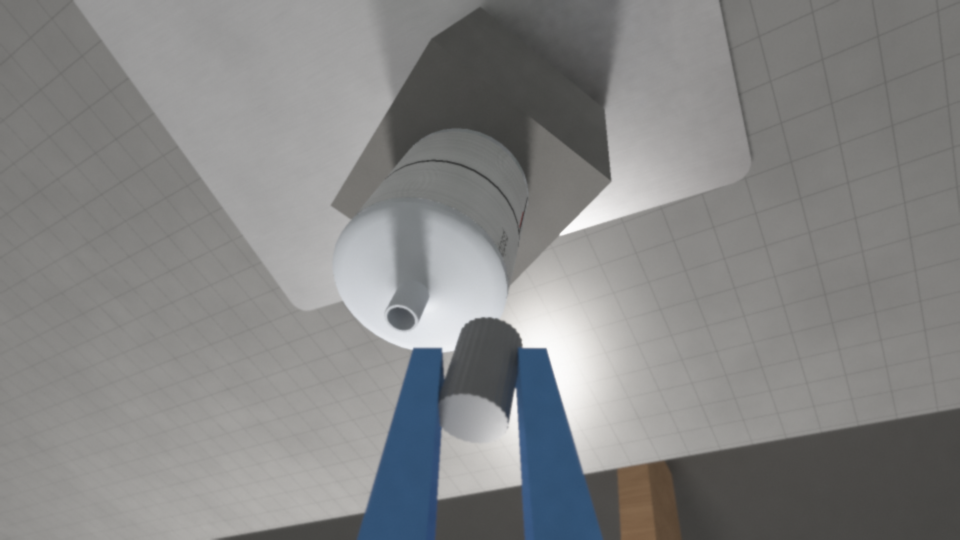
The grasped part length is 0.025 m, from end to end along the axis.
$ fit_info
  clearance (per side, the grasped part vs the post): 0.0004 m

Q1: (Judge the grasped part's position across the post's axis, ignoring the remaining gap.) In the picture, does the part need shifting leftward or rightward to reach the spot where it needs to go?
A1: It needs shifting leftward.
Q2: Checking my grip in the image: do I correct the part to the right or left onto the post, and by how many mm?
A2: Left, 24.6 mm
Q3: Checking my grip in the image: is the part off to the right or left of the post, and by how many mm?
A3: Right, 24.6 mm
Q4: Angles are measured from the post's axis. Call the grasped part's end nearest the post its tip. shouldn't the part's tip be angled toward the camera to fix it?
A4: no
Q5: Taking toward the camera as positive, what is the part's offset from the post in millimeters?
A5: 13.7 mm
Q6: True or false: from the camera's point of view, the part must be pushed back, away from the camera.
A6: True
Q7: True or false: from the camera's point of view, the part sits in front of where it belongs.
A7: True
